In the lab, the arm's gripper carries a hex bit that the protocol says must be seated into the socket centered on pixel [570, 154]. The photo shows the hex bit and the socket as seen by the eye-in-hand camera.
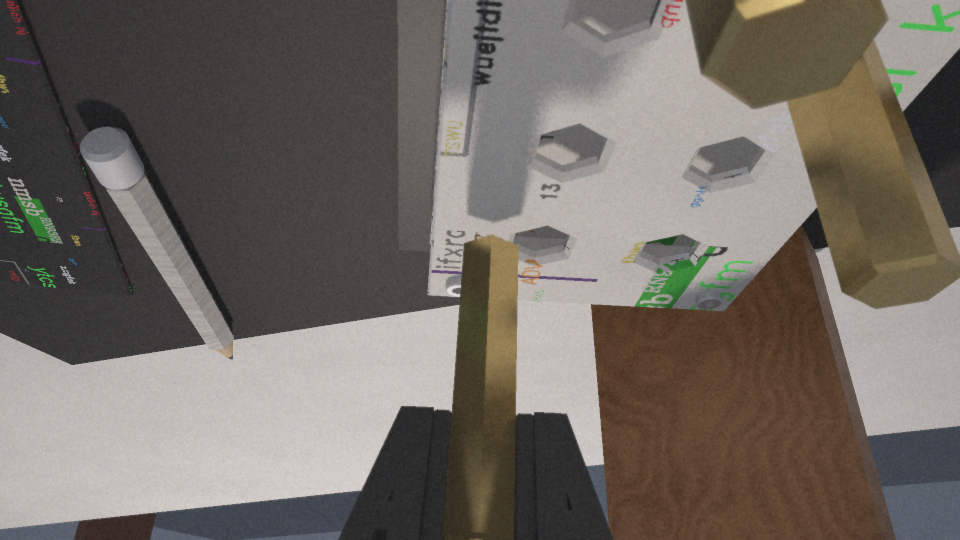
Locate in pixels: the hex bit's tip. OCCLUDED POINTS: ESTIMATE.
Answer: (490, 250)
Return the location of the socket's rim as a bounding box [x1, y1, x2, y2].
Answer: [535, 130, 607, 176]
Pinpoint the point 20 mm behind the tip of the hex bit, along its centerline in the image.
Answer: (485, 367)
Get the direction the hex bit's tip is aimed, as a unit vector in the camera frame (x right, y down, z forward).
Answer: [0.04, -0.82, 0.57]
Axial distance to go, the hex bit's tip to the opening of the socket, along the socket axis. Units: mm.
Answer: 5.0 mm
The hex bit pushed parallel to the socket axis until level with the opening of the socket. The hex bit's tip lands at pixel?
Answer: (490, 223)
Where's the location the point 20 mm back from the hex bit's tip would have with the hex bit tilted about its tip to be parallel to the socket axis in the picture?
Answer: (491, 372)
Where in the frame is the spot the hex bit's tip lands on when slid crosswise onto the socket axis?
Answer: (573, 183)
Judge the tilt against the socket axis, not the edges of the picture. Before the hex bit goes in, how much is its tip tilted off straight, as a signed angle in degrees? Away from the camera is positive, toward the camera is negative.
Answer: +5°
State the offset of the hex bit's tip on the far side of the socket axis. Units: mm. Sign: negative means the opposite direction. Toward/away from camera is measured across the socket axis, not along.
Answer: 16.0
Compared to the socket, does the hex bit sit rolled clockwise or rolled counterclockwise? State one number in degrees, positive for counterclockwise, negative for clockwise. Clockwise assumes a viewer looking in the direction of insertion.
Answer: 5
